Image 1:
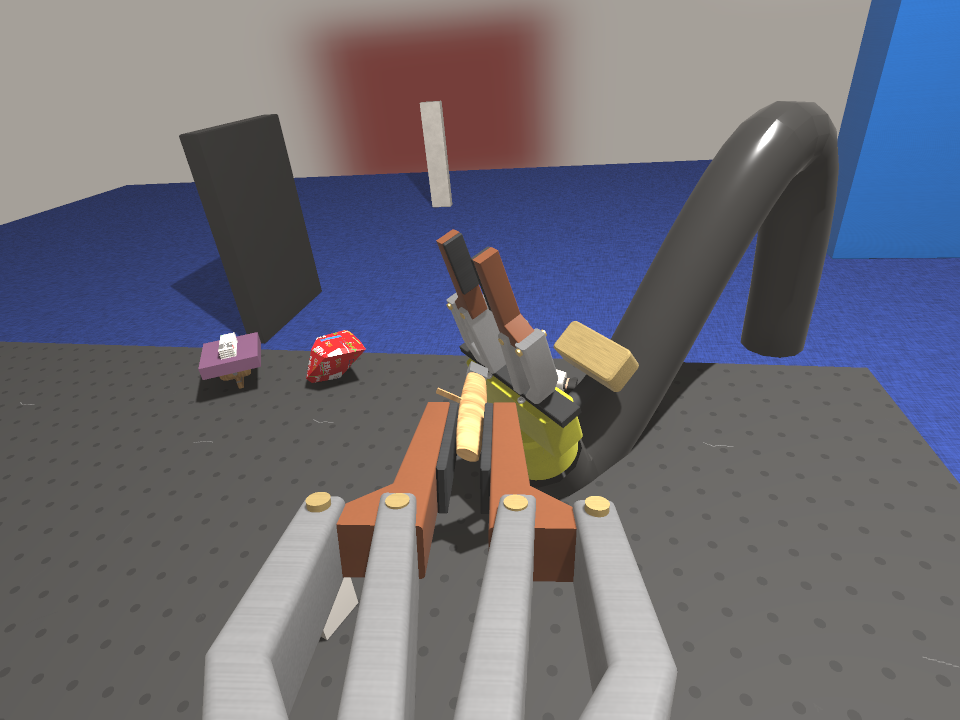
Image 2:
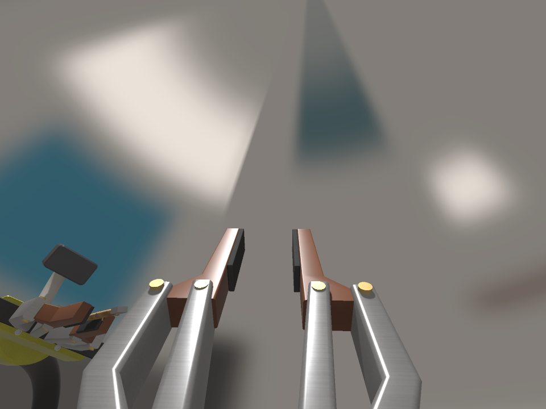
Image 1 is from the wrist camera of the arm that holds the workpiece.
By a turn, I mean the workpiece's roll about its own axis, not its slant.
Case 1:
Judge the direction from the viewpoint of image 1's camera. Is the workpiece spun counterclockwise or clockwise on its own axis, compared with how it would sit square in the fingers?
Clockwise
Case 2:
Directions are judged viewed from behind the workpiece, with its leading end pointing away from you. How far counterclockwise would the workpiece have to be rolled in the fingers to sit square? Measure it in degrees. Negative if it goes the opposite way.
25
